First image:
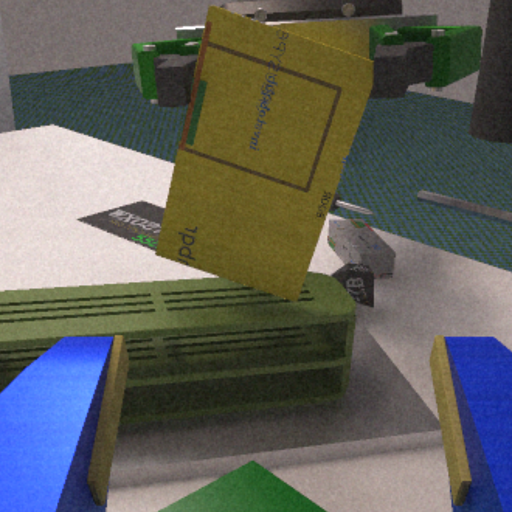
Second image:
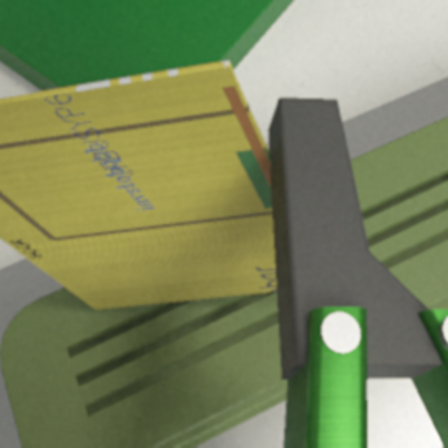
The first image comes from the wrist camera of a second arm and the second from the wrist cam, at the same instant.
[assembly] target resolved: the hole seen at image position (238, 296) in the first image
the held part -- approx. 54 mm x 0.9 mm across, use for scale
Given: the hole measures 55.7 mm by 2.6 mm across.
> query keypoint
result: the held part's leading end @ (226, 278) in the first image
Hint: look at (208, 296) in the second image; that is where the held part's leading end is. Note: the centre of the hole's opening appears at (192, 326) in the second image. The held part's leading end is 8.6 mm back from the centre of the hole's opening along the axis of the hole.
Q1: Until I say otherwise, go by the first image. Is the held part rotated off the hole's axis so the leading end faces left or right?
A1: left
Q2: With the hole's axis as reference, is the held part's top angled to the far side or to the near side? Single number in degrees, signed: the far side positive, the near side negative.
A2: -5.1
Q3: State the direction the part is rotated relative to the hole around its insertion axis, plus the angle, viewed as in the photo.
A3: clockwise, 23.5°
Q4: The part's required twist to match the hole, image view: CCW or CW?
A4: CCW
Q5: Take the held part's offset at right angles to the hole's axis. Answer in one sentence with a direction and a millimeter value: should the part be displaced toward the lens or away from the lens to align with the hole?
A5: It should be displaced 3 mm away from the lens.
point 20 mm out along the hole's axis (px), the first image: (240, 245)
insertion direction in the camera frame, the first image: [-0.05, 0.86, 0.51]
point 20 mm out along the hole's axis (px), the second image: (187, 302)
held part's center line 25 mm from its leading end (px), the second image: (174, 257)
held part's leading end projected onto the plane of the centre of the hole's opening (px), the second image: (209, 306)
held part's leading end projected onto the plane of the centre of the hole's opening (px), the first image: (225, 300)
